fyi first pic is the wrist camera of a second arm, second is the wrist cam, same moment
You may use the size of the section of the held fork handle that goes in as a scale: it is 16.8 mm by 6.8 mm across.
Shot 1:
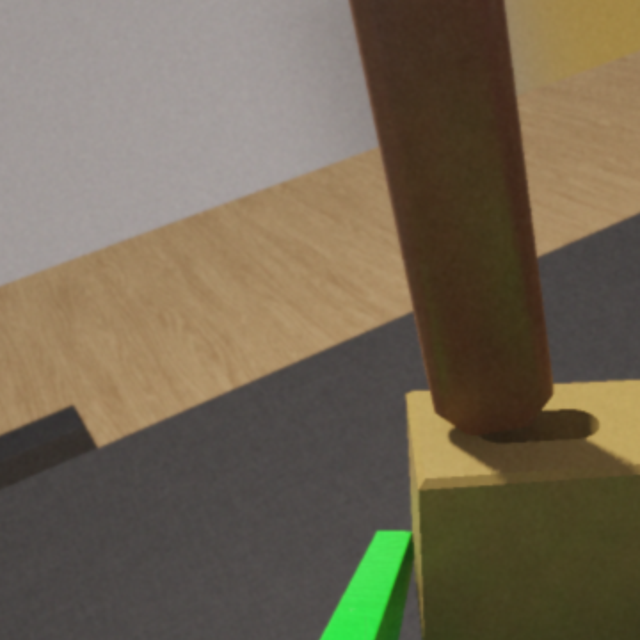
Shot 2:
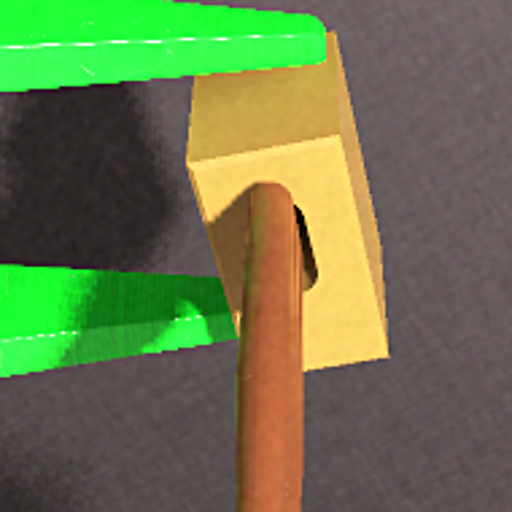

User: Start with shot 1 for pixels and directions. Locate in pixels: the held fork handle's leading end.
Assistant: [498, 423]
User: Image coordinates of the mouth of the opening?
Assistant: [537, 425]
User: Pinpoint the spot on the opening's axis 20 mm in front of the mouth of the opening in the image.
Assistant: [542, 296]
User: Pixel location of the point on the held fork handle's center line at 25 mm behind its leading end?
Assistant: [470, 256]
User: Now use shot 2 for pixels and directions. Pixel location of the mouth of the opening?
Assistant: [286, 248]
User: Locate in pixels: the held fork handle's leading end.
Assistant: [277, 222]
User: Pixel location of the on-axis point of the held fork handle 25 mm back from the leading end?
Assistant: [274, 292]
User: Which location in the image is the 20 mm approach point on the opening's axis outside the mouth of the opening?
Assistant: [286, 321]
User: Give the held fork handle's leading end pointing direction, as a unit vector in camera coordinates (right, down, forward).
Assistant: [-0.02, -0.56, 0.83]
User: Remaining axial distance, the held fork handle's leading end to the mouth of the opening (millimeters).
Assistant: 0.9 mm
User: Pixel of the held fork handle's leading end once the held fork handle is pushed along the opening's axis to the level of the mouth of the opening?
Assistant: [277, 219]
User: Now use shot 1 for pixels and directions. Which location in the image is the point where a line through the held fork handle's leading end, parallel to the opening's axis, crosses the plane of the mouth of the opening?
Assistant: [498, 429]
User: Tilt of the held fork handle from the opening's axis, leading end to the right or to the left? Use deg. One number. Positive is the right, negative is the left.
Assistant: +9
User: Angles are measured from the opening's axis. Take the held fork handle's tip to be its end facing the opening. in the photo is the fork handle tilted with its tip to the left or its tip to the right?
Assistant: right
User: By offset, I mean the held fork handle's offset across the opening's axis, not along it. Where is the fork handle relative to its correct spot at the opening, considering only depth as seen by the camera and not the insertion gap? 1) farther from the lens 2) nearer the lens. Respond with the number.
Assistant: 2
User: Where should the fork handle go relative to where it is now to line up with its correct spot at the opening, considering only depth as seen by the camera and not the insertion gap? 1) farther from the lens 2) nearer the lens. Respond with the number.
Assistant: 1
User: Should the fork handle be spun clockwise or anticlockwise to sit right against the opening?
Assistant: anticlockwise
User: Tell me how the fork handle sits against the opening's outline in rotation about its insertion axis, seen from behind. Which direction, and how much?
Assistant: Clockwise, 3 degrees
